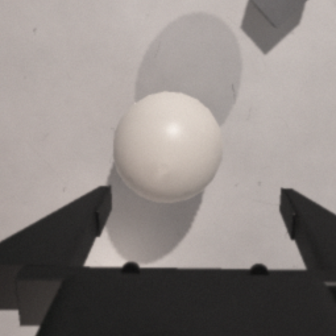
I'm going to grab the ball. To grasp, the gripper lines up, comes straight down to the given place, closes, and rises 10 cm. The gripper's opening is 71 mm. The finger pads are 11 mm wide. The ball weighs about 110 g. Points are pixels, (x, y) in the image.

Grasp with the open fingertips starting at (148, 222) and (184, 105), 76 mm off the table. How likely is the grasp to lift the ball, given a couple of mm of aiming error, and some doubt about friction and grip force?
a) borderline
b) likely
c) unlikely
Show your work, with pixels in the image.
Way in: clear.
Between the pads: nothing. They close 5 mm short of it.
Answer: c
